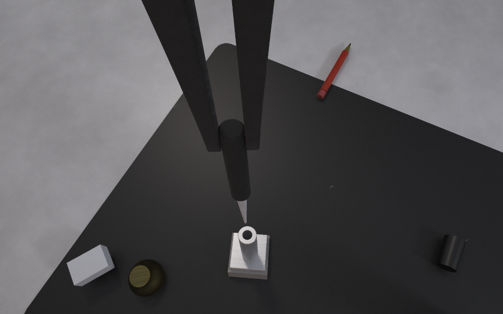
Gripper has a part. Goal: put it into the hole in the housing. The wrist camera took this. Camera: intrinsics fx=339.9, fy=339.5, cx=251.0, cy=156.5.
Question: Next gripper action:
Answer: It's lined up and straight, so push it straight in.
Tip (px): [245, 222]
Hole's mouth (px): [247, 234]
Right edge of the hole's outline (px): [252, 234]
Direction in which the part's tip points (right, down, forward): [0.04, 0.52, 0.85]

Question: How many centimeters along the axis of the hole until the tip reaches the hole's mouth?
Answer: Unclear from this far: probably 2.20 to 5.30 cm. A closer look would help.
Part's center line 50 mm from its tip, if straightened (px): [241, 195]
